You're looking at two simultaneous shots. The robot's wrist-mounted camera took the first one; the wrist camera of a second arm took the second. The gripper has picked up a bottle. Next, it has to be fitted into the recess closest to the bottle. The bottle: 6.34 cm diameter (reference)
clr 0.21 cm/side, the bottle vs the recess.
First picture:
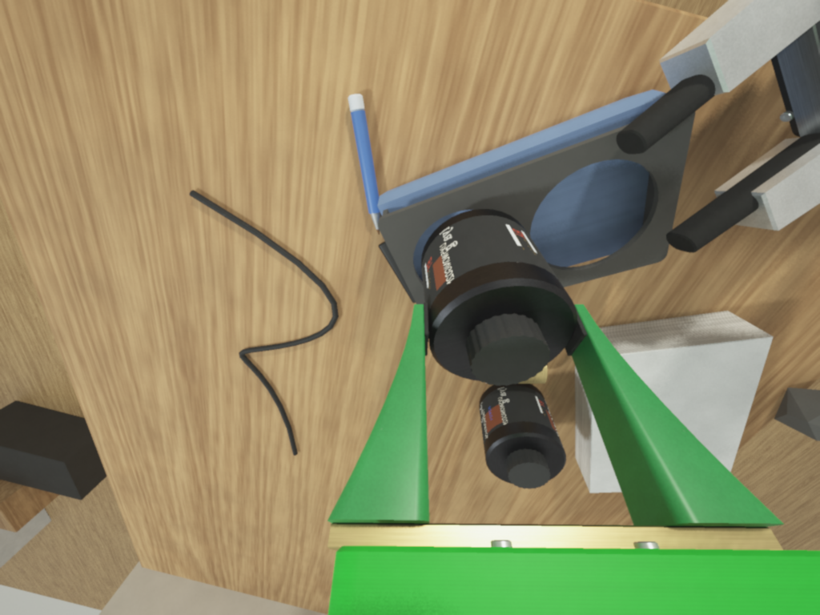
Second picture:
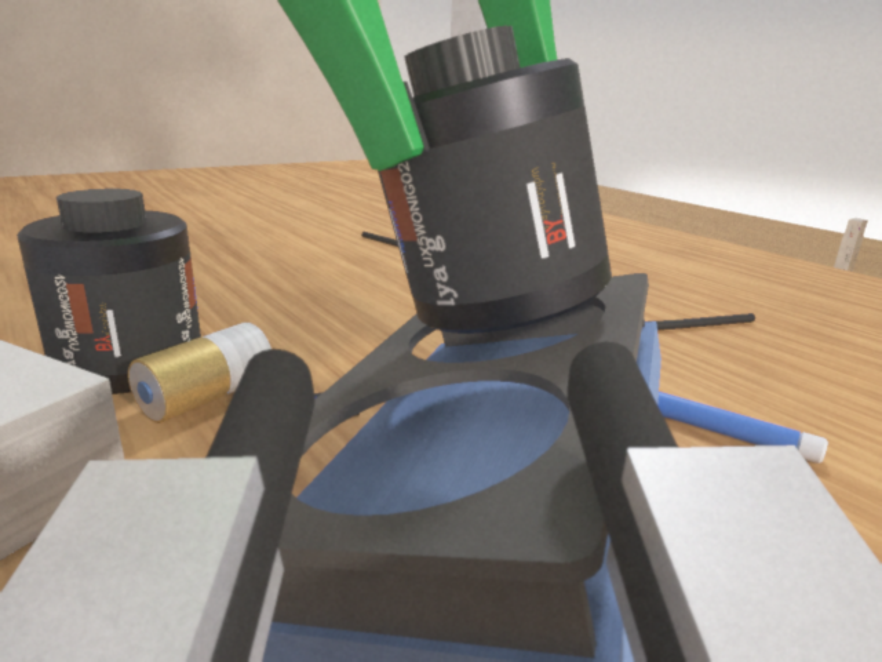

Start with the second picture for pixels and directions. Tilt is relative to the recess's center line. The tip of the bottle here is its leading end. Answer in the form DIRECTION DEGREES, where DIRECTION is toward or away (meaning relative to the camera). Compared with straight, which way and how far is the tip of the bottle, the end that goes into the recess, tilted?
away 2
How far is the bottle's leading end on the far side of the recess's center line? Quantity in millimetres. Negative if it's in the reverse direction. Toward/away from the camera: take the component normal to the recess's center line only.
-6.8
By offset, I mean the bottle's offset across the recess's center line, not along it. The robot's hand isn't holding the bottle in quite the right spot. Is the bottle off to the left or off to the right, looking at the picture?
It's off to the right.
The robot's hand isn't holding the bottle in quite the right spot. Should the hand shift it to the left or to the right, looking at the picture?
It should shift it to the left.
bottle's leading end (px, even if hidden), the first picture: (474, 258)
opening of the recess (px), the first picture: (466, 260)
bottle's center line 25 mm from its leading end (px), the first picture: (482, 284)
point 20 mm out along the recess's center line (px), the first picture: (470, 279)
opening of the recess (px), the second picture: (504, 322)
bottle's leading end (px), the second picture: (512, 296)
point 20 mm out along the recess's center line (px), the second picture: (492, 266)
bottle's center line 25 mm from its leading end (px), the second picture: (496, 221)
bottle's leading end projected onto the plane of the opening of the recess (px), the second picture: (518, 326)
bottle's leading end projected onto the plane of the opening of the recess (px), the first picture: (471, 249)
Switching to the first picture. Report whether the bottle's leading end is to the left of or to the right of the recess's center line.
right
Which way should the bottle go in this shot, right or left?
It should go left.
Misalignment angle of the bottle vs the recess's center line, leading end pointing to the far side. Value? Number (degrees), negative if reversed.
0
